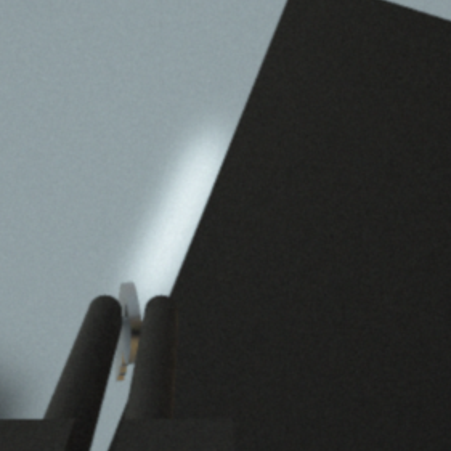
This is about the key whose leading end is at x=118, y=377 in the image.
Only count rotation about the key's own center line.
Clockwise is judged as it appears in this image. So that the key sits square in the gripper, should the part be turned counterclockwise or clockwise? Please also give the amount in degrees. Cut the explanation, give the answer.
clockwise, 12.2 degrees
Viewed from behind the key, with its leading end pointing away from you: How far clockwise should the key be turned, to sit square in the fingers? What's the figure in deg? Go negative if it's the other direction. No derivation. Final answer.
12.2
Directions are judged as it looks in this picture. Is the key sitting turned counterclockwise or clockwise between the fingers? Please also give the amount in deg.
counterclockwise, 12.2 degrees
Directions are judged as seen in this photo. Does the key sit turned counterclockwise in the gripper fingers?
yes
